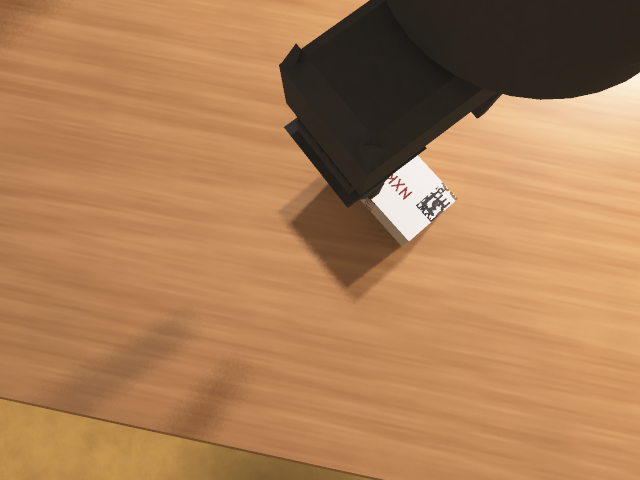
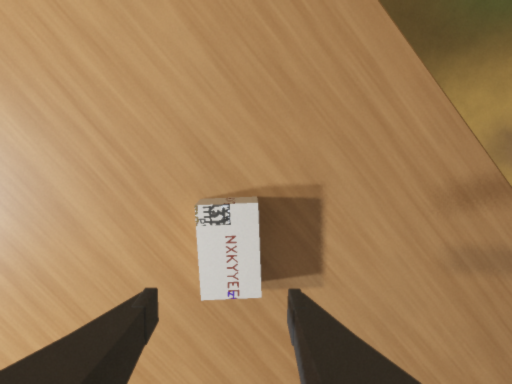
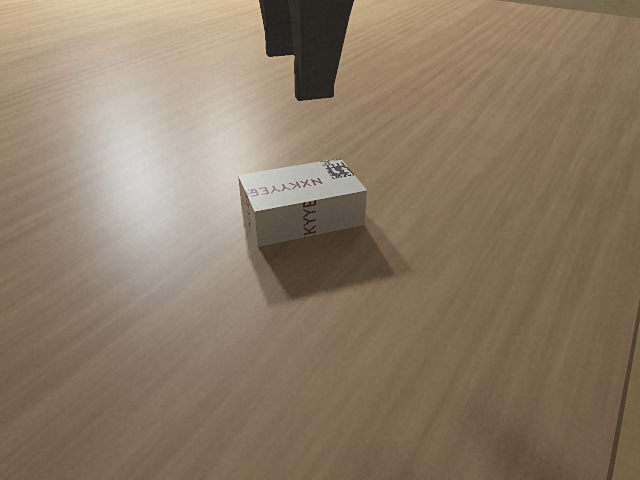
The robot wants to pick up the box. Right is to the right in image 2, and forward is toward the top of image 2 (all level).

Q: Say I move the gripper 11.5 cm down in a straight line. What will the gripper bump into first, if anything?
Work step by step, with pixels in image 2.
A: Path of the gripper's tip: [223, 305] to [235, 229]
Height above the table: 8.1 cm to -3.4 cm
After 8.2 cm, a finger hits the table at [273, 233].
Answer: The table
